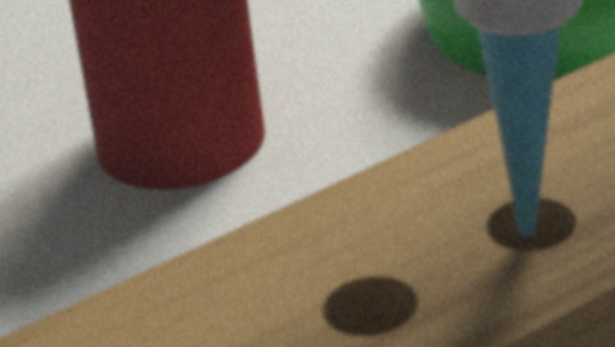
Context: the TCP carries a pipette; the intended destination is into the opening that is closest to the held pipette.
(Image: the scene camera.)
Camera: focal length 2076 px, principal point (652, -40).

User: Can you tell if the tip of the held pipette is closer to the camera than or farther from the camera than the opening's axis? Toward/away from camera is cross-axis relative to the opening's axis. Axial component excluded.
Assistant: closer
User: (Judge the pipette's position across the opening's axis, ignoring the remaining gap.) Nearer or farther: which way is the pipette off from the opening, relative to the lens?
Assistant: Nearer
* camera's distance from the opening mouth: 21.3 cm
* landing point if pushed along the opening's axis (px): (527, 240)
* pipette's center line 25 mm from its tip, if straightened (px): (513, 16)
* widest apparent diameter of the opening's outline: 91 px
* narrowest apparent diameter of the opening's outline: 54 px
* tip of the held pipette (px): (527, 231)
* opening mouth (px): (531, 224)
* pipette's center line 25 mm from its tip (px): (518, 7)
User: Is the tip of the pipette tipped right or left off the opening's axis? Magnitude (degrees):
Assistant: left, 1.2°
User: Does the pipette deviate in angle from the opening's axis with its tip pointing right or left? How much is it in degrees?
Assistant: left, 1.2°
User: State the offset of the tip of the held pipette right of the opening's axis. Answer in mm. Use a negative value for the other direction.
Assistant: -0.5
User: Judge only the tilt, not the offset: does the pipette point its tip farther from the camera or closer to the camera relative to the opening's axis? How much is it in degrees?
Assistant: closer, 3.9°
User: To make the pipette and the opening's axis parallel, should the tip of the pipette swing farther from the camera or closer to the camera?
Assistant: farther
